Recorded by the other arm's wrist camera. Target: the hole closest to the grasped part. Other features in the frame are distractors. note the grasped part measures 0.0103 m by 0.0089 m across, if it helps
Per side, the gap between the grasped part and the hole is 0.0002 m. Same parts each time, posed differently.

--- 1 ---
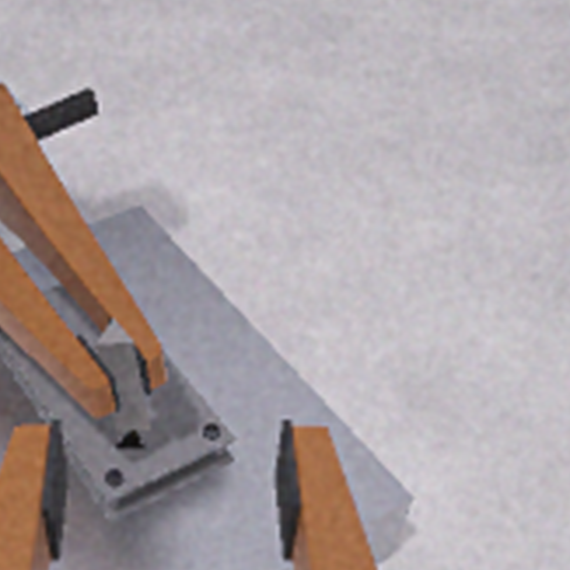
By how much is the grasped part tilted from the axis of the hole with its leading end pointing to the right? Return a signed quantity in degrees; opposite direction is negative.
5

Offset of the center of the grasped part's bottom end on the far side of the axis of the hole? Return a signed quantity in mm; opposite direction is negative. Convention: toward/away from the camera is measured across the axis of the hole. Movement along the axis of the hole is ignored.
-5.7

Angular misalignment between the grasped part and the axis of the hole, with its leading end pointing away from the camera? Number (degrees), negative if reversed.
2

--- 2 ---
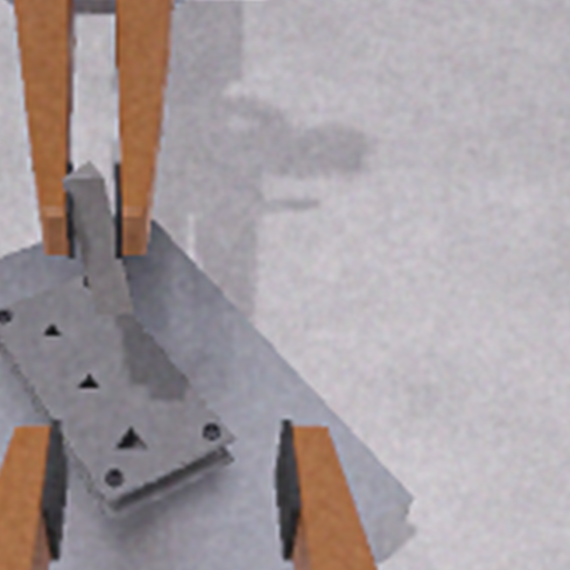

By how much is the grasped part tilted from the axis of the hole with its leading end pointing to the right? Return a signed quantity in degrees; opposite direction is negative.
7

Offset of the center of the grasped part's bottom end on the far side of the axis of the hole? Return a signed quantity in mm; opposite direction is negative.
1.8

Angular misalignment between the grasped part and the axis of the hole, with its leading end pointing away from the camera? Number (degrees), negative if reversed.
-9

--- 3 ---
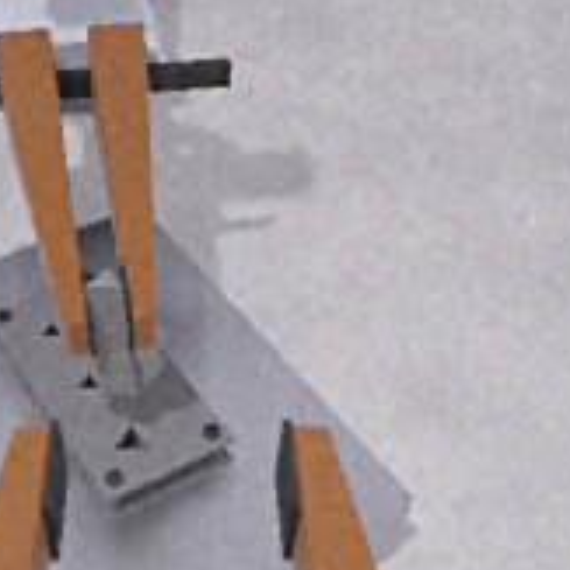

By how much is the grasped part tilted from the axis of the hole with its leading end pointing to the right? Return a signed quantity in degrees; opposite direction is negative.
3

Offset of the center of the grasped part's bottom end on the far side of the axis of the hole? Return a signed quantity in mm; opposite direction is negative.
2.8

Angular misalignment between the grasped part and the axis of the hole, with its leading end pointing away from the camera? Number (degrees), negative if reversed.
-6

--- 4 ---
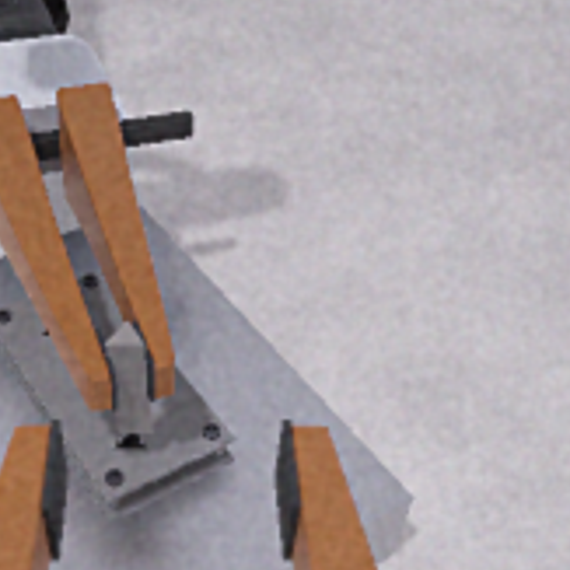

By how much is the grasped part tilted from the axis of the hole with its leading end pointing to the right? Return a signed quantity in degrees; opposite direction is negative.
2

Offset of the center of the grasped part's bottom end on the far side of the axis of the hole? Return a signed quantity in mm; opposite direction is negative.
-5.1

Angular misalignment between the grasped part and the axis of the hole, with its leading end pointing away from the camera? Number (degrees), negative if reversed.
1

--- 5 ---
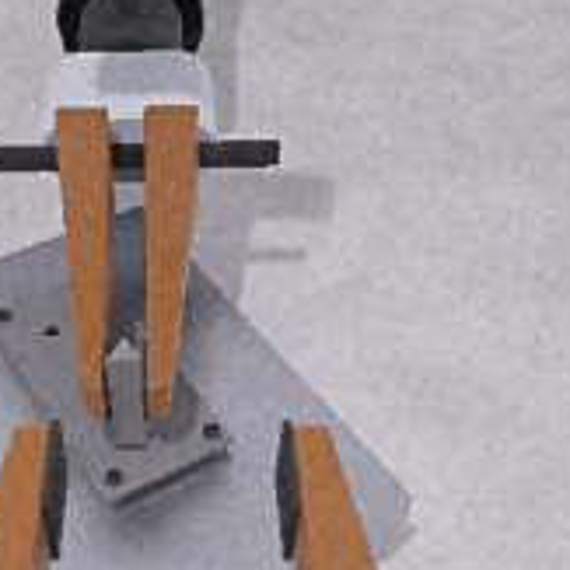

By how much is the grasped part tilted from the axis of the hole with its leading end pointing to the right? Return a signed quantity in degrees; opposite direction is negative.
0

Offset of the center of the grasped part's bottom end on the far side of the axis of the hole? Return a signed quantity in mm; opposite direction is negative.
0.1

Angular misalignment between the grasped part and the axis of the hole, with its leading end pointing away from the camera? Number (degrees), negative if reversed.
0

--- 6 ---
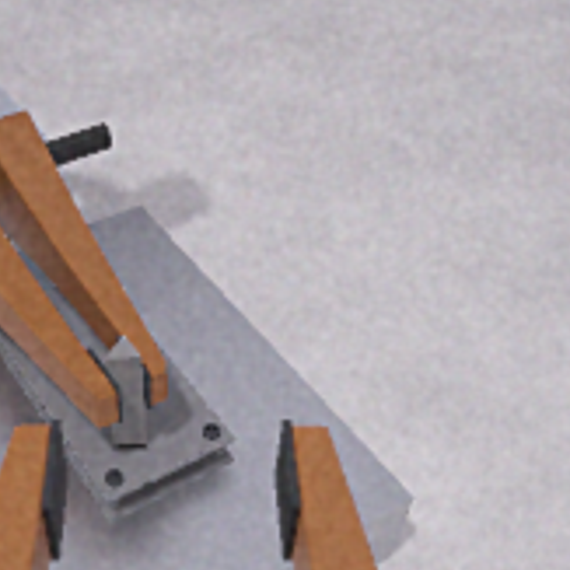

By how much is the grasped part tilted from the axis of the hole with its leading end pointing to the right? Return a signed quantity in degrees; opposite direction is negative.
0

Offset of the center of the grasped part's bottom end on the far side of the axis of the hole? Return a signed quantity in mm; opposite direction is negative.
0.0

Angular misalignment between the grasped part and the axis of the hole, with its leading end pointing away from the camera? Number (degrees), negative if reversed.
0

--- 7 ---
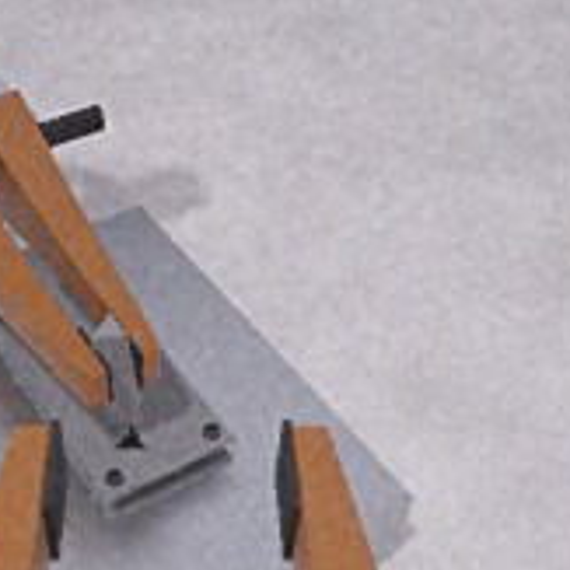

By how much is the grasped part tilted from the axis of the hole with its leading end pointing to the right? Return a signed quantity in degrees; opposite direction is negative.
4

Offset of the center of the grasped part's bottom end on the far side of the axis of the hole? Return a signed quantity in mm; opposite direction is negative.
3.6

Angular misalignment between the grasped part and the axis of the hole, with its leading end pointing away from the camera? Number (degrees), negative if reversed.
1

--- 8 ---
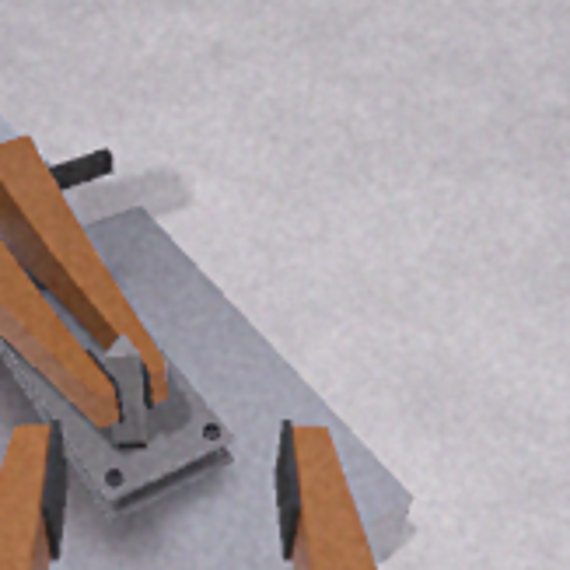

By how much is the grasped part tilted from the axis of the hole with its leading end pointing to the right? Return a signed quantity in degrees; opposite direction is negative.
0

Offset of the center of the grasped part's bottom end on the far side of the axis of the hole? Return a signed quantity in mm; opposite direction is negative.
0.1

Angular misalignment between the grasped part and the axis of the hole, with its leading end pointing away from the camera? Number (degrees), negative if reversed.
0
